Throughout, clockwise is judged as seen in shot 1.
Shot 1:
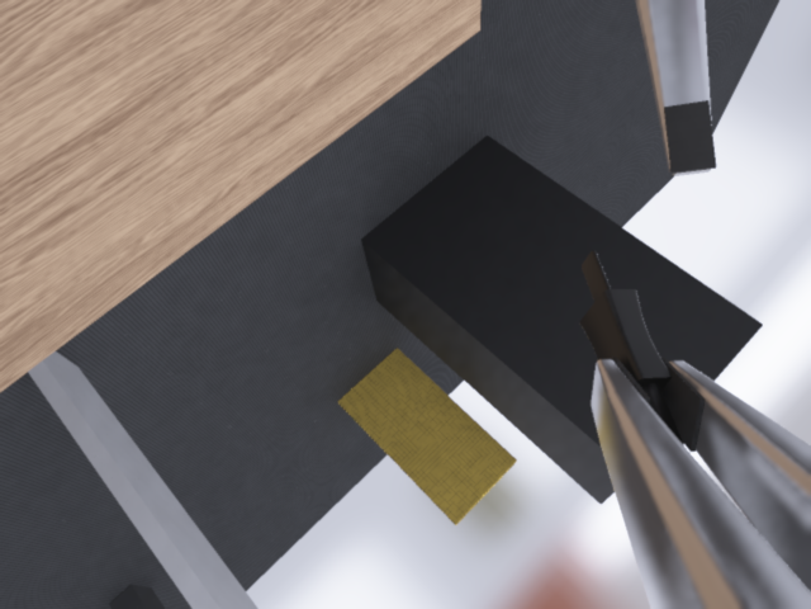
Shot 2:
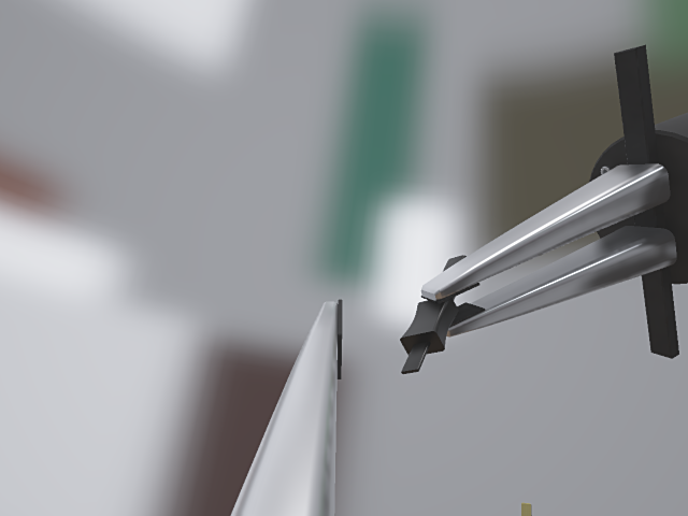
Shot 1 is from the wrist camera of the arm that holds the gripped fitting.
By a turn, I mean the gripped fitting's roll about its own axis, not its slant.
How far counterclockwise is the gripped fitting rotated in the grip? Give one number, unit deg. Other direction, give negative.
-11
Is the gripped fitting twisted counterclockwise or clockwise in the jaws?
clockwise
